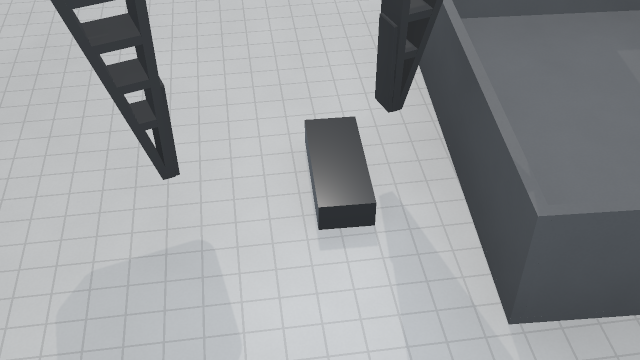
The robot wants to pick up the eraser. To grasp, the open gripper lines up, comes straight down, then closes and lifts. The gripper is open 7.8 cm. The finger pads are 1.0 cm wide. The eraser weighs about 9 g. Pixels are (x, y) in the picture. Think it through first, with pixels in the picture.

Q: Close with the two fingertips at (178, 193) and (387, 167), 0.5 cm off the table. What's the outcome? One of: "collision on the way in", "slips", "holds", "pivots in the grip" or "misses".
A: Way in: clear.
The fingers overlap it by 0.6 cm from their tips.
Width at the pads: 1.9 cm
Once gripped, the pads press on it head-on.
Weight: about 9 g
Center of mass: (337, 169), 0.1 cm horizontally from the middle of where it's gripped
The pads can hold that.
Answer: holds
